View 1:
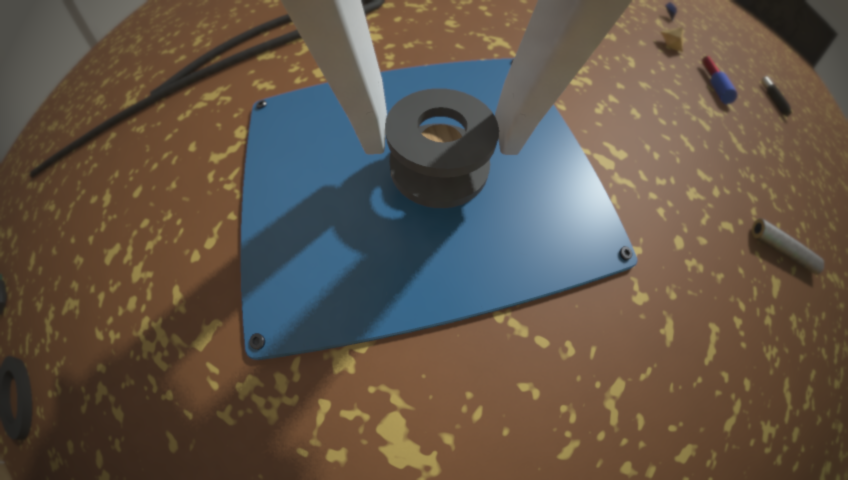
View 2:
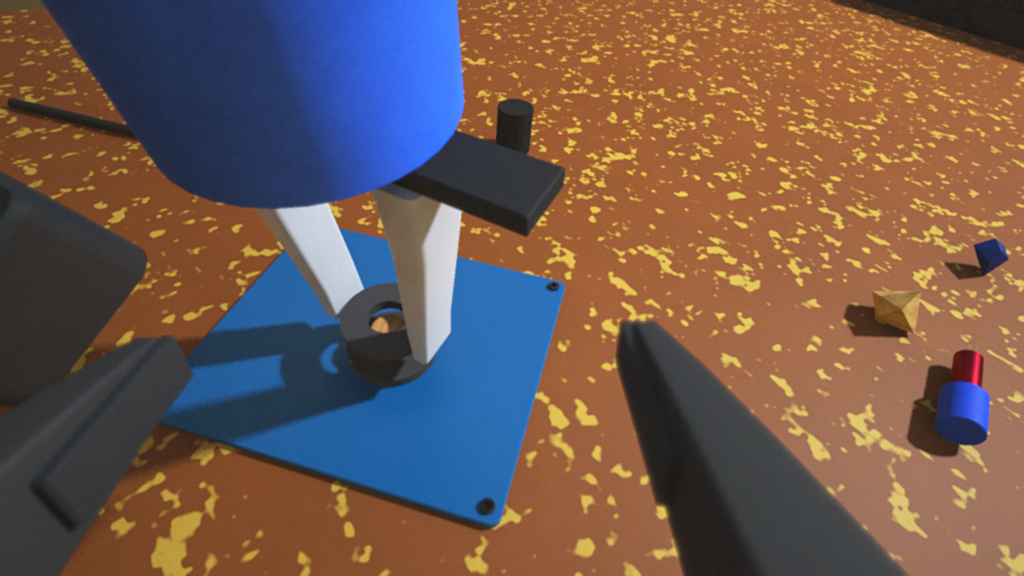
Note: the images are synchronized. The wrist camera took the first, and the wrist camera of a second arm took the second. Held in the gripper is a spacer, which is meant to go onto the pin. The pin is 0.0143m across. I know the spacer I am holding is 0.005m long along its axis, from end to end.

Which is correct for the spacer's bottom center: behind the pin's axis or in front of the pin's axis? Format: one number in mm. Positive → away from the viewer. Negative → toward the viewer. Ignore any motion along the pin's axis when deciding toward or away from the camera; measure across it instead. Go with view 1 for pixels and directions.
0.1
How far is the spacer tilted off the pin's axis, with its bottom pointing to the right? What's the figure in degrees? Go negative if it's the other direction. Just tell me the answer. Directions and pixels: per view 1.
0
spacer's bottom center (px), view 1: [441, 133]
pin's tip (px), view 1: [441, 139]
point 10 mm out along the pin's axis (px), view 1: [443, 117]
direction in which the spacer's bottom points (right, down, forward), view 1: [-0.01, 0.42, 0.91]
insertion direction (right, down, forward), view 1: [-0.01, 0.43, 0.90]
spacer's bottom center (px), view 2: [388, 323]
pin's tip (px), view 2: [389, 328]
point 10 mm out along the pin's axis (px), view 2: [386, 311]
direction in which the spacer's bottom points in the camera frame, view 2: [-0.08, 0.69, 0.72]
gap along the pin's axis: 2.7 mm
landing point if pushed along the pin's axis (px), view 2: [389, 327]
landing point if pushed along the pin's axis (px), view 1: [441, 138]
